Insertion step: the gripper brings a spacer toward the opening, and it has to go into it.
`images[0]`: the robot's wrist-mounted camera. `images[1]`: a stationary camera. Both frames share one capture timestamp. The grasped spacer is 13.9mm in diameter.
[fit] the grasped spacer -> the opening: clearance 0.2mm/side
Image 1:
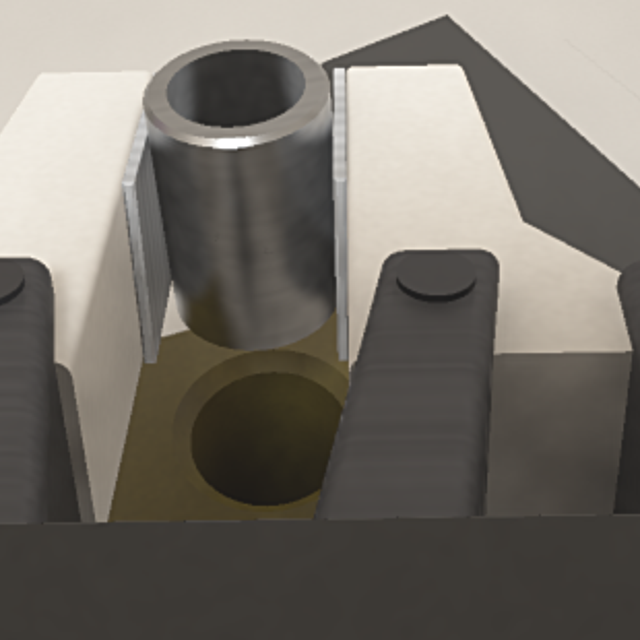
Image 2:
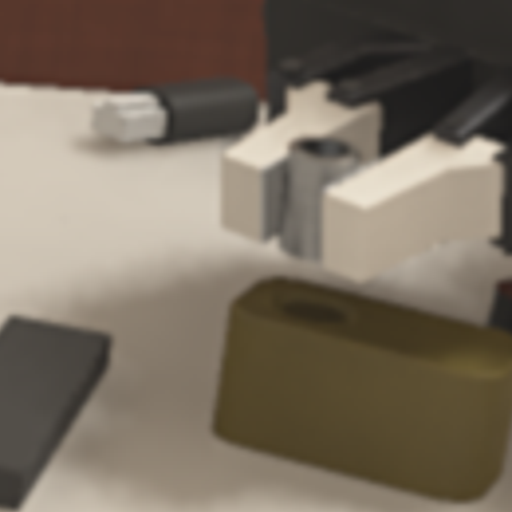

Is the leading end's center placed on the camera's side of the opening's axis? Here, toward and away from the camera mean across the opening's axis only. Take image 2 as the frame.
yes
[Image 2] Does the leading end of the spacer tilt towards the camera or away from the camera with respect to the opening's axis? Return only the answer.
away
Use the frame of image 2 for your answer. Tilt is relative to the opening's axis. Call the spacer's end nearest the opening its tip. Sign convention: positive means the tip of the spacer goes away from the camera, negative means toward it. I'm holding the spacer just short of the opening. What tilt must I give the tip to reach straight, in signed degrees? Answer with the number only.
-4.9
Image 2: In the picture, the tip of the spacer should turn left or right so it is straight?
left
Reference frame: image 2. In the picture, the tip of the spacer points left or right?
right
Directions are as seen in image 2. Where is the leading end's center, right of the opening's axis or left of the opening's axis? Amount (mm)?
2.2 mm left
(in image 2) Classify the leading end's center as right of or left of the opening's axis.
left
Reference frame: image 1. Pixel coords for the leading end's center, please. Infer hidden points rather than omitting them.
[258, 290]
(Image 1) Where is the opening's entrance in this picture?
[269, 426]
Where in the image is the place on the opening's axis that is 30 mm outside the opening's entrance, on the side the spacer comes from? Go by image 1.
[243, 179]
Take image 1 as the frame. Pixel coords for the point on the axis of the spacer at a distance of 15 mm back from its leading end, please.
[242, 146]
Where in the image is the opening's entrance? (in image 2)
[314, 307]
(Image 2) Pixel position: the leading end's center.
[312, 247]
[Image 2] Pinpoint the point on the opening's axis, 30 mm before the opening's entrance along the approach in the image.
[338, 161]
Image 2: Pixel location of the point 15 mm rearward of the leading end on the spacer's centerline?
[321, 174]
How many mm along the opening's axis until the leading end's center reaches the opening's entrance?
13.3 mm
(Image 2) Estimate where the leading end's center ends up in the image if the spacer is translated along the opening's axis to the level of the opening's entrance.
[302, 311]
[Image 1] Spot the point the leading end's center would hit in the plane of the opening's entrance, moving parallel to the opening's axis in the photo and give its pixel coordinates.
[268, 387]
